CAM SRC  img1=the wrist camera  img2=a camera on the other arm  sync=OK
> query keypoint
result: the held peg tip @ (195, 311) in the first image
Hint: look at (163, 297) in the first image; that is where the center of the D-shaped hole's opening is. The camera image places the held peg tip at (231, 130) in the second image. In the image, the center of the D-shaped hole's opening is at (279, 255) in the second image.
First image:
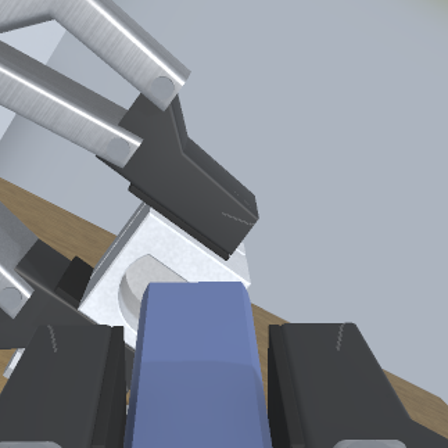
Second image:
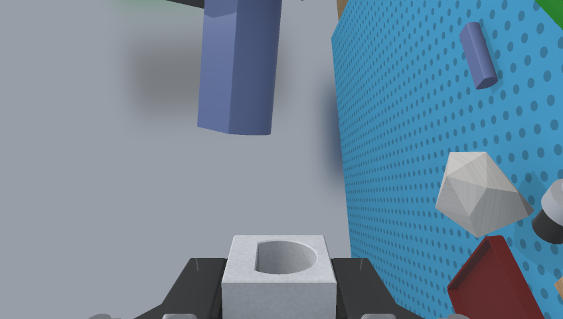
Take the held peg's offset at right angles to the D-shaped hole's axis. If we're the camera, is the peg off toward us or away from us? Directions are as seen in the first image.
toward us
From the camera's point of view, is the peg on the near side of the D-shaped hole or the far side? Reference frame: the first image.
The near side.
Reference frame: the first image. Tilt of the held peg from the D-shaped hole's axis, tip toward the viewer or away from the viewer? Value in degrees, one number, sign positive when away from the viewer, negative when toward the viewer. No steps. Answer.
-7
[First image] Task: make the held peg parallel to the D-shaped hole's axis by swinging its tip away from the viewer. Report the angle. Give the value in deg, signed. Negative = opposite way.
+7
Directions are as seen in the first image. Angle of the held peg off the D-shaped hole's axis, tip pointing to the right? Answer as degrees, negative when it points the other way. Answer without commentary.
-1
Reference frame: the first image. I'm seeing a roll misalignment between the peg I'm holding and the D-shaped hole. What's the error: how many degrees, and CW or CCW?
37° CCW
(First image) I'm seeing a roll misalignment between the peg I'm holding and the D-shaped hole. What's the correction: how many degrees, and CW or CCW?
37° CW
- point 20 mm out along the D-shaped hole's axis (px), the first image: (158, 336)
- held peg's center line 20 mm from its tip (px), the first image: (196, 377)
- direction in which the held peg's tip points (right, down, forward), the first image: [0.01, -0.24, 0.97]
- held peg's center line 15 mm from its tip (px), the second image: (236, 64)
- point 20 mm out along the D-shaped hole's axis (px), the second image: (279, 176)
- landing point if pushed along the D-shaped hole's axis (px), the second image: (234, 254)
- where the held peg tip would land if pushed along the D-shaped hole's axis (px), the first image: (196, 255)
